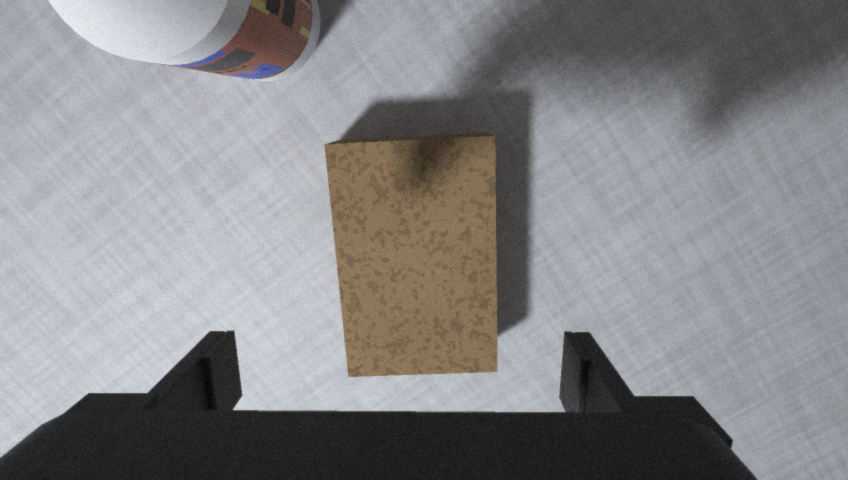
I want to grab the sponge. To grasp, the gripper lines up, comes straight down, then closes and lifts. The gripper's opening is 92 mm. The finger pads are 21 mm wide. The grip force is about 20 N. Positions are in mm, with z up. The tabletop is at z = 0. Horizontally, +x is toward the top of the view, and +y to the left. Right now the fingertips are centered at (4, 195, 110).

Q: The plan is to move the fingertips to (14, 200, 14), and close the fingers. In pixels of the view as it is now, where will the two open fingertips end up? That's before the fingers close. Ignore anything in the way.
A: (304, 240) and (498, 239)

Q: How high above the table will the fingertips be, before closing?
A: 14 mm

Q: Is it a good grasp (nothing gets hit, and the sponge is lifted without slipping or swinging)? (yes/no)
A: yes
